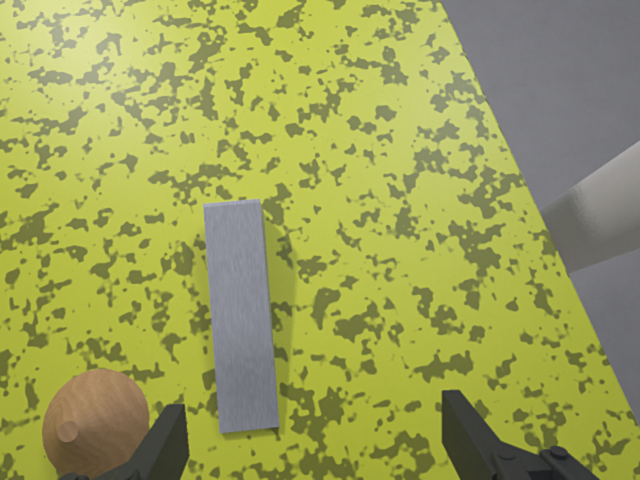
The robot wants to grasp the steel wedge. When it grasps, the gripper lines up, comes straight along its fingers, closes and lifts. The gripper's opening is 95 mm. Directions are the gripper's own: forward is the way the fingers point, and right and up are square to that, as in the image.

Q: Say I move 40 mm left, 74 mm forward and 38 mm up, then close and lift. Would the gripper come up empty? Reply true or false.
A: false

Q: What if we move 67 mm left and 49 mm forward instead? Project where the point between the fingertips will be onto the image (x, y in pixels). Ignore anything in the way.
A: (173, 372)

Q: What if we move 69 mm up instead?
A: (307, 241)
